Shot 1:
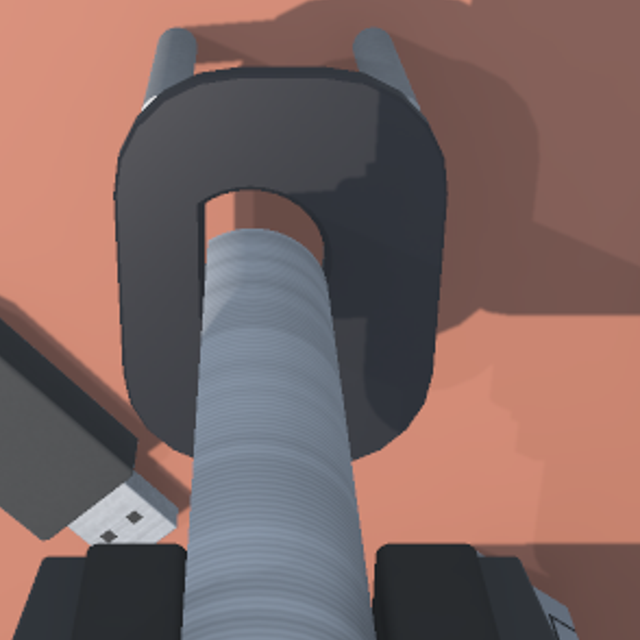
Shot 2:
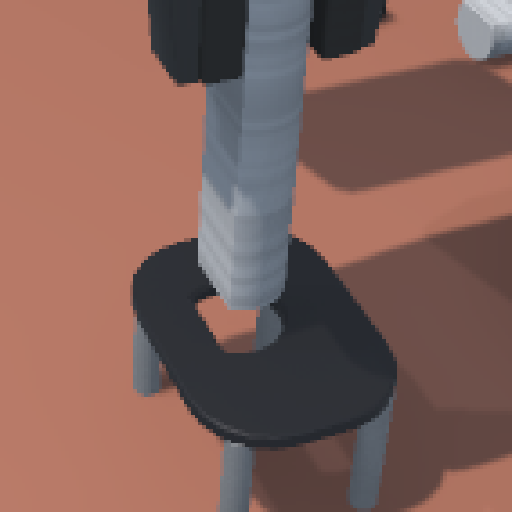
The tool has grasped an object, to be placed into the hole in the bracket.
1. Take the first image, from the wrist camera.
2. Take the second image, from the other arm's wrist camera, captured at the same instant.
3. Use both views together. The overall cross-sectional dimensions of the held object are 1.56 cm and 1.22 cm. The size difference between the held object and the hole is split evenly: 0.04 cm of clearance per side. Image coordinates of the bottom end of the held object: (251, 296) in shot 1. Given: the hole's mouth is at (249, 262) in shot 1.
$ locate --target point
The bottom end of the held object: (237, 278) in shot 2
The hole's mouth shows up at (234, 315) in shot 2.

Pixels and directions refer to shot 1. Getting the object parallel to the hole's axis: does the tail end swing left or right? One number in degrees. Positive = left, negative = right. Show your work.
Tip at (251, 296)
30 mm back along its center line: (254, 481)
If it were straight, that would be at (254, 481)
The difference has a component of 0.2 px left
At about 12.7 px/mm, that's 0.2 / 12.7 = 0.0 mm
Its tail end leans asin(0.0 / 30) = 0° that way
=> 0
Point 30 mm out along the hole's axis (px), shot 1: (251, 422)
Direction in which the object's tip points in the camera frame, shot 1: [0.00, -0.42, 0.91]
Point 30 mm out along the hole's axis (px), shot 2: (244, 172)
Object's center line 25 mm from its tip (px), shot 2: (246, 156)
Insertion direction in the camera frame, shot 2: [-0.03, 0.80, 0.61]
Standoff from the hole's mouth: 8.0 mm
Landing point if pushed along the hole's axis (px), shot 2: (235, 314)
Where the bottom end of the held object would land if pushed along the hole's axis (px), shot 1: (251, 261)
